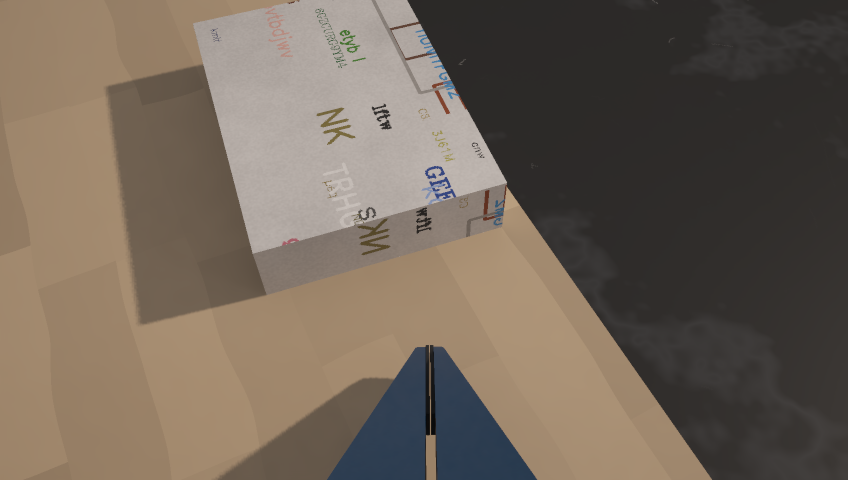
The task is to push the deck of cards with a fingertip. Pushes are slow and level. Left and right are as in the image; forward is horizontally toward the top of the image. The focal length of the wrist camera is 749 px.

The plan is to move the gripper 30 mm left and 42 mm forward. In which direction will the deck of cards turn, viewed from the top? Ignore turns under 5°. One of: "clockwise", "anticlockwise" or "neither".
clockwise

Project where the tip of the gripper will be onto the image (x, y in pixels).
(313, 210)

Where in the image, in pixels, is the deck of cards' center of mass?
(338, 119)

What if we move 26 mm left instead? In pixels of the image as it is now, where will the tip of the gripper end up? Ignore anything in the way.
(314, 355)
